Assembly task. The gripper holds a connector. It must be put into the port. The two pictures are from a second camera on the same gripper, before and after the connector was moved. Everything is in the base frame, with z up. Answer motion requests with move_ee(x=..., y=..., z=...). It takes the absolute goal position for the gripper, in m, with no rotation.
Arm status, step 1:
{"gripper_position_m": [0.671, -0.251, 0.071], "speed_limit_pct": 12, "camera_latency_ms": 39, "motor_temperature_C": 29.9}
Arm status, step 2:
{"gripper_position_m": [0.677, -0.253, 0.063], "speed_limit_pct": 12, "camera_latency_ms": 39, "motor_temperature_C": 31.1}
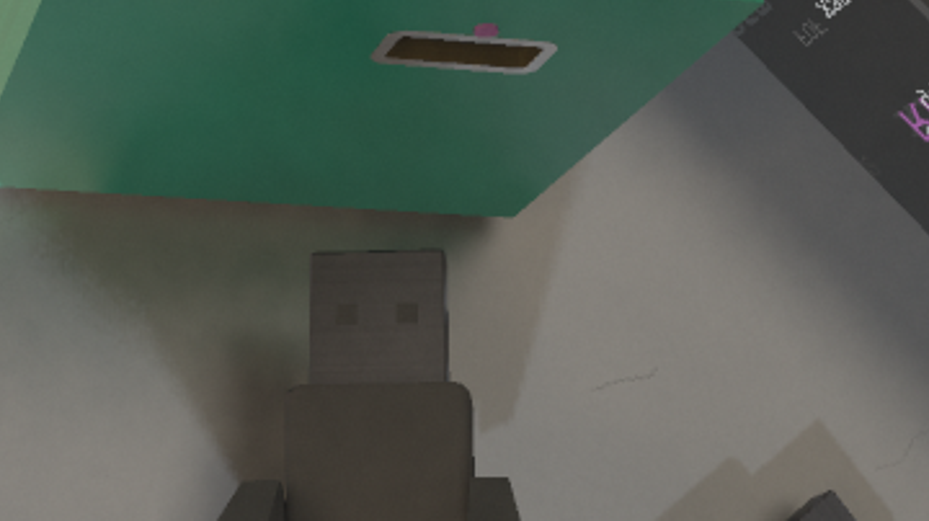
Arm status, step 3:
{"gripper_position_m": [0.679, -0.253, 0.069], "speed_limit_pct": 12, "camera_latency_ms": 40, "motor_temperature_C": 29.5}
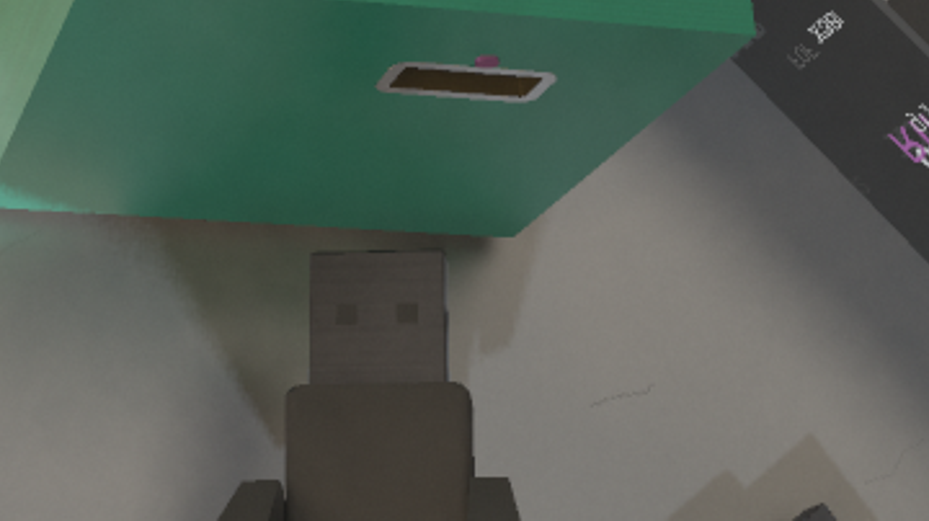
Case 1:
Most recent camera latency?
40 ms

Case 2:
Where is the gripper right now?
[0.679, -0.253, 0.069]

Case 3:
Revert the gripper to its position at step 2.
move_ee(x=0.677, y=-0.253, z=0.063)
